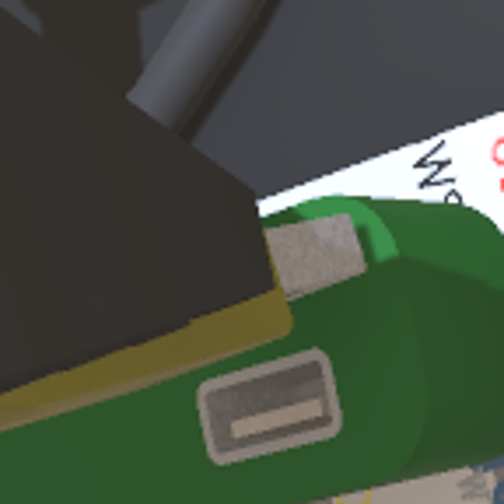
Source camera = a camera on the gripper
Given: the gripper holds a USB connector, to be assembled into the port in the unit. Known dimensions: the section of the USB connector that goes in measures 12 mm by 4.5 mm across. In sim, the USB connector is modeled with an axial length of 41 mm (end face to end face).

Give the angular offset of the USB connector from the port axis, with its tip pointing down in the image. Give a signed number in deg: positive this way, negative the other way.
-8.7

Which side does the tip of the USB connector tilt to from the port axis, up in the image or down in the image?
up

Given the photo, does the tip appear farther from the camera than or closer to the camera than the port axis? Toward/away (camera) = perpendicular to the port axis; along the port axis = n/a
closer

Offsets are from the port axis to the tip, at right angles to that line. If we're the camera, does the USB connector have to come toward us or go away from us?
away from us

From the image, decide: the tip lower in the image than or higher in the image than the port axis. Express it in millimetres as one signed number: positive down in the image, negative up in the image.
-10.9

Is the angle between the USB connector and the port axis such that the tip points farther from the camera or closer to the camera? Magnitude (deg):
1.2° closer

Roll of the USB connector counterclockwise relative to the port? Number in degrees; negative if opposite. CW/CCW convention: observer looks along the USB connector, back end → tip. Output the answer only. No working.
2.1

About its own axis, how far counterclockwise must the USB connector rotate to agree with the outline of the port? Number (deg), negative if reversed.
-2.1

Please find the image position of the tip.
(302, 264)

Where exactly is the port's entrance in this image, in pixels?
(266, 408)

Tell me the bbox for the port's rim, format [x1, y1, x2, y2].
[204, 359, 333, 454]

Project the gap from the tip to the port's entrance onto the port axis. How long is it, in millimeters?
1.9 mm

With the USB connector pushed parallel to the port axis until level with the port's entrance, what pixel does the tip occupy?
(318, 264)
